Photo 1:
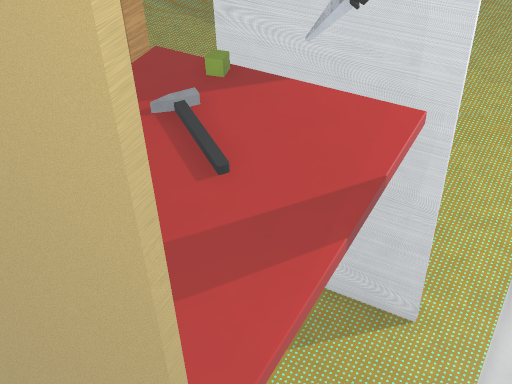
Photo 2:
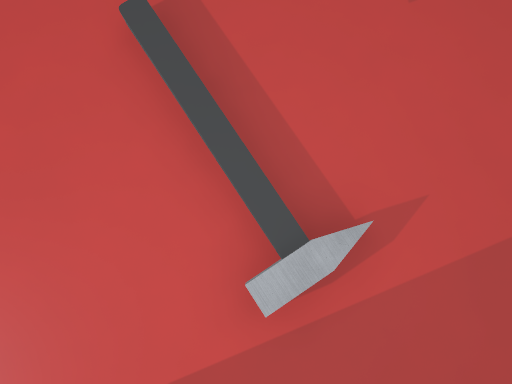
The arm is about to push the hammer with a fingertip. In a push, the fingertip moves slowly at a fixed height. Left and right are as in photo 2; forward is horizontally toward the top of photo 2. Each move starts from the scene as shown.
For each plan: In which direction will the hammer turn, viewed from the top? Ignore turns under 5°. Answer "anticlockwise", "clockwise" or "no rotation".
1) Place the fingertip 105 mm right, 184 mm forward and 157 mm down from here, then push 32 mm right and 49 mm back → no rotation
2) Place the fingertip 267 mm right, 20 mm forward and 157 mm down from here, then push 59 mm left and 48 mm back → anticlockwise
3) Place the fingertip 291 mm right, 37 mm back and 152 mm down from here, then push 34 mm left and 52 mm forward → anticlockwise
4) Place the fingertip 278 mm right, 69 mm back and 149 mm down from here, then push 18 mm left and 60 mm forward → anticlockwise
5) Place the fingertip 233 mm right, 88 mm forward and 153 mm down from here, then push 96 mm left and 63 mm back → anticlockwise
